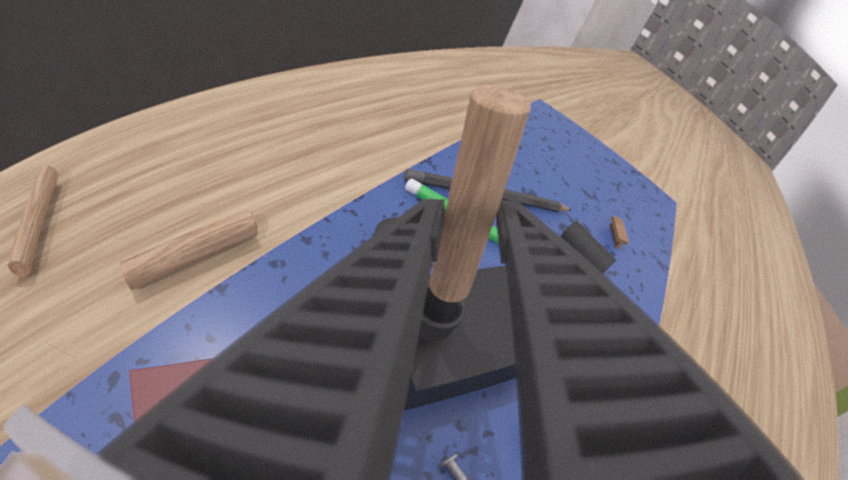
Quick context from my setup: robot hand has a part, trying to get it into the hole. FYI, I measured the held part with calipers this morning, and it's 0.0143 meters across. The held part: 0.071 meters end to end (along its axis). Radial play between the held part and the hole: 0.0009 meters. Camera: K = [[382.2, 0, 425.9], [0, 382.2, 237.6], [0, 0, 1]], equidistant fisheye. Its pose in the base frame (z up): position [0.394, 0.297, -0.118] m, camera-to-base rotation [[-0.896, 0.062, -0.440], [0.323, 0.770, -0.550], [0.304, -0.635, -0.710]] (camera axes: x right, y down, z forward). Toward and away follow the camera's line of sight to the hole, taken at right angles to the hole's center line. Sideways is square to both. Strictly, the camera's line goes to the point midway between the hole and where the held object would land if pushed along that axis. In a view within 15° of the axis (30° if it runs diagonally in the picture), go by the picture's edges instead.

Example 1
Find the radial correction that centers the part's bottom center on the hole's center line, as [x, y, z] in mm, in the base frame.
[-0.8, -0.3, 0.0]
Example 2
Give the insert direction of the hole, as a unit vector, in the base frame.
[0.00, 0.00, -1.00]
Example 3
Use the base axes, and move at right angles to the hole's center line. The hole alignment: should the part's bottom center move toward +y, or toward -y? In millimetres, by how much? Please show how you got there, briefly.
Move to the right ≈ 0.3 mm, along [-0.66, 0.75, 0.00]
Move further from the camera ≈ 0.8 mm, along [-0.75, -0.66, 0.00]
y: 0.3 × 0.75 + 0.8 × -0.66 = -0.3 mm
Answer: 0.3 mm -y
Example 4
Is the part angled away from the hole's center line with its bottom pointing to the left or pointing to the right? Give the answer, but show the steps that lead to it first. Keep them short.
Bottom at (449, 286)
50 mm back along its center line: (482, 169)
If it were straight, that would be at (515, 181)
The difference has a component of 34.2 px to the left
At about 3.82 px/mm, that's 34.2 / 3.82 = 9.0 mm
Its tail end leans asin(9.0 / 50) = 10° that way, so its bottom points to the right
Answer: right
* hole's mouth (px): (439, 303)
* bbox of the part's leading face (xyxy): [431, 272, 467, 301]
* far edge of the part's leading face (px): (457, 274)
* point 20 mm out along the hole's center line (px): (459, 272)
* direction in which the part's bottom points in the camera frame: [-0.13, 0.69, 0.71]
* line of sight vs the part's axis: 39 degrees
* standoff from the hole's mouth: 12.2 mm
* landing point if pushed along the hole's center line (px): (438, 303)
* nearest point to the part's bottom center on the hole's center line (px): (451, 285)
